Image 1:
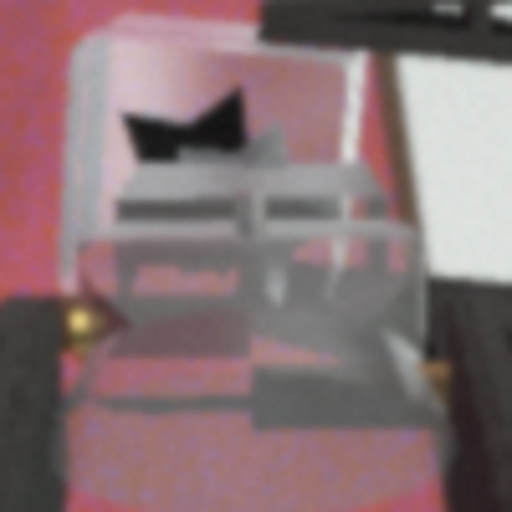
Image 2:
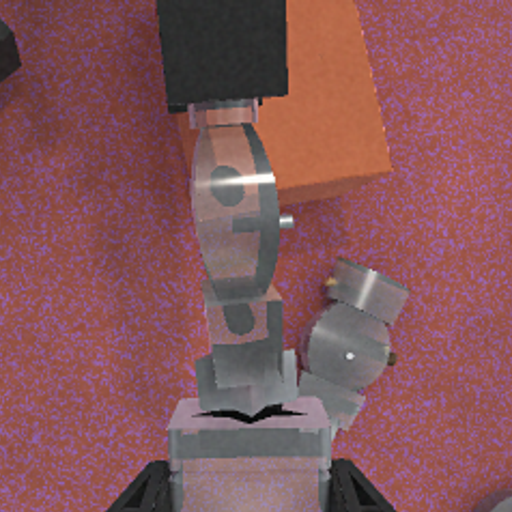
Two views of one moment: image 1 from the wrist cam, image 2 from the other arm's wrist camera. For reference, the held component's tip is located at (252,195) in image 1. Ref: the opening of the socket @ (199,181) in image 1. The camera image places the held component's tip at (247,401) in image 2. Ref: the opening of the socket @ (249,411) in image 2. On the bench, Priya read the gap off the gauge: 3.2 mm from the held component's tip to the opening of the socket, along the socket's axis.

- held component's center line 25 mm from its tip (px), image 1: (251,273)
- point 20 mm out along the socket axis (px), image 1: (167,222)
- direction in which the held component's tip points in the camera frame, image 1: [-0.04, -0.45, 0.89]
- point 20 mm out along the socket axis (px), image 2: (248,305)
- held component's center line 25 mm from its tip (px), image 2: (235,264)
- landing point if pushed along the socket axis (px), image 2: (248,418)
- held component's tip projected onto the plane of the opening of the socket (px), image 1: (256,189)

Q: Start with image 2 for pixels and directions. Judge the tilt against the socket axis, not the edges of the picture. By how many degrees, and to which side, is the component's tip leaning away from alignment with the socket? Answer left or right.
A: 4 degrees, right

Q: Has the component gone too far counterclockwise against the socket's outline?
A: Yes

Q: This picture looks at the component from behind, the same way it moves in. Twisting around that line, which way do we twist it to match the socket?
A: Clockwise.

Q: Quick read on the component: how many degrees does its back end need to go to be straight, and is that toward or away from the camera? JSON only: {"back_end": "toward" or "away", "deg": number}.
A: {"back_end": "away", "deg": 8}

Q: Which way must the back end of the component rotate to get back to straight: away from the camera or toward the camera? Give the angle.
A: Away from the camera, 8°

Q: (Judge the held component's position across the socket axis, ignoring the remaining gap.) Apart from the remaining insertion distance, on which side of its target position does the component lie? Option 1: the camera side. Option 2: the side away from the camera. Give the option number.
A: 1

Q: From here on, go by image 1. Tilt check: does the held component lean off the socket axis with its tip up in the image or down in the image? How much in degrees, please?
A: up, 5°

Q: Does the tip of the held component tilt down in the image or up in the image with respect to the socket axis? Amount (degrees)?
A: up, 5°
